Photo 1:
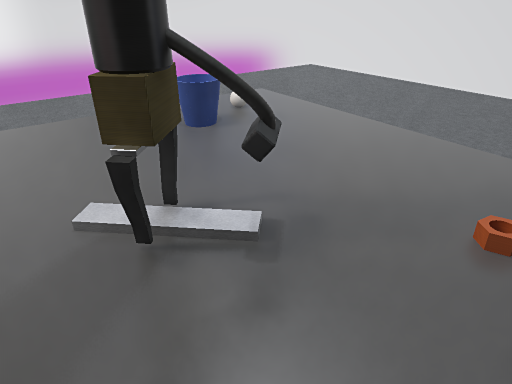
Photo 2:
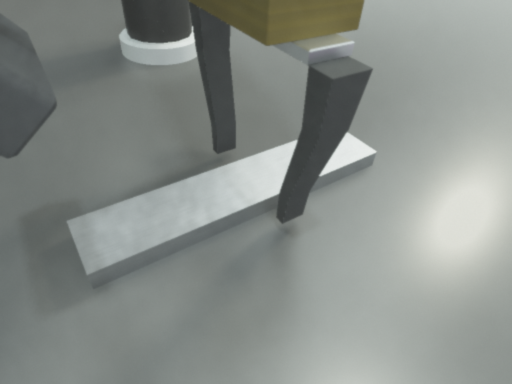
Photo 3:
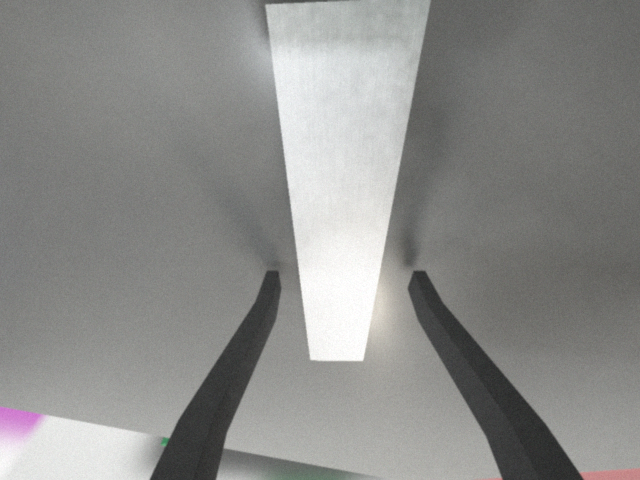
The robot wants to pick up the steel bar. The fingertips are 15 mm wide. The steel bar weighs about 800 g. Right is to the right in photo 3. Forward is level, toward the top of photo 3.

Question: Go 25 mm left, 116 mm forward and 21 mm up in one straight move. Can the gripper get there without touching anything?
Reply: Yes
